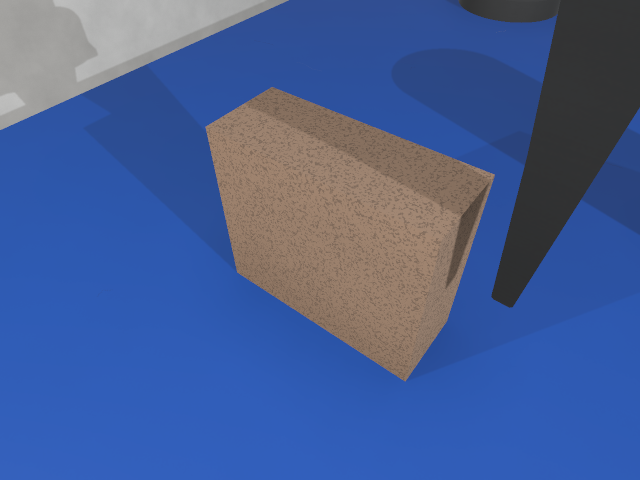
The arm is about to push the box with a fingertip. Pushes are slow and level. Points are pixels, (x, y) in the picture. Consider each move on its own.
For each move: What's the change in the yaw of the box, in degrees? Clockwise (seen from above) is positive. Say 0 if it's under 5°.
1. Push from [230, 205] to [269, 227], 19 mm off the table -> 0
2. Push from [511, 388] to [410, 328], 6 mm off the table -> 0
